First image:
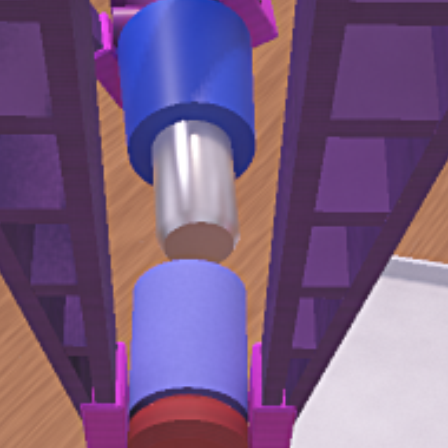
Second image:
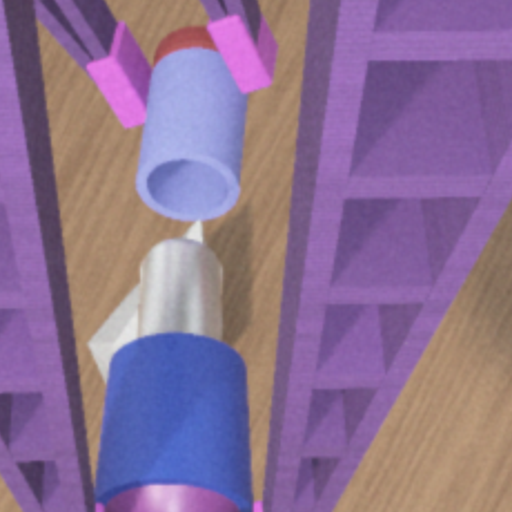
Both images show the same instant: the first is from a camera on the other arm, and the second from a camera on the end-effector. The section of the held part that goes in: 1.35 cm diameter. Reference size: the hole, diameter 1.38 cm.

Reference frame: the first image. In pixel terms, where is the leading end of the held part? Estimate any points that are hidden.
[198, 245]
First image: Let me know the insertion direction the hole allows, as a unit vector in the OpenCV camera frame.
[-0.01, 0.83, -0.56]
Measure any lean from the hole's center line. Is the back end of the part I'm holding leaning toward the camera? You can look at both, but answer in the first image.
No.
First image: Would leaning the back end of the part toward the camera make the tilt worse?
No
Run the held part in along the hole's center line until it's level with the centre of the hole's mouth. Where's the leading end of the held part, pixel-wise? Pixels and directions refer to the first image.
[198, 307]
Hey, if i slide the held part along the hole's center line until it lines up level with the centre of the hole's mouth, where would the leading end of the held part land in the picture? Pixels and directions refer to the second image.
[188, 201]
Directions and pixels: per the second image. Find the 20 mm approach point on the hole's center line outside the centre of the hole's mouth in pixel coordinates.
[175, 286]
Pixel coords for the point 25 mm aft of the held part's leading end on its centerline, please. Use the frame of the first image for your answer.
[190, 135]
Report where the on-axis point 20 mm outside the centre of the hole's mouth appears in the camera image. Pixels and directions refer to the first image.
[190, 195]
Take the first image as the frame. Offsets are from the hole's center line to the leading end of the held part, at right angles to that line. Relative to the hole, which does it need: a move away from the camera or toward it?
toward
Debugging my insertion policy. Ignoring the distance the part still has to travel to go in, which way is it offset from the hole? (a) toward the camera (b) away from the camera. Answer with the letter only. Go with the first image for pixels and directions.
b
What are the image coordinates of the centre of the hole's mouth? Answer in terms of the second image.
[187, 187]
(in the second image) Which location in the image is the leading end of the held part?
[181, 259]
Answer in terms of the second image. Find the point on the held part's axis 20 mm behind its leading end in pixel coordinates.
[178, 363]
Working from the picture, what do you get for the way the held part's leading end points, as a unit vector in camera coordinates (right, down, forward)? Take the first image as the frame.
[0.05, 0.81, -0.59]
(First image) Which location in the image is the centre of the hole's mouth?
[189, 294]
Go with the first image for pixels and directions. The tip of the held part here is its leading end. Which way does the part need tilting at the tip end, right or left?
Left
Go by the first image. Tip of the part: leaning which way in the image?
Right
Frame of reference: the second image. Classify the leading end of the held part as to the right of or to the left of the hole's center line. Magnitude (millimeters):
0.5 mm right
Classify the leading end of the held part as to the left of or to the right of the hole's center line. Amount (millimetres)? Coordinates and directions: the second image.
0.5 mm right
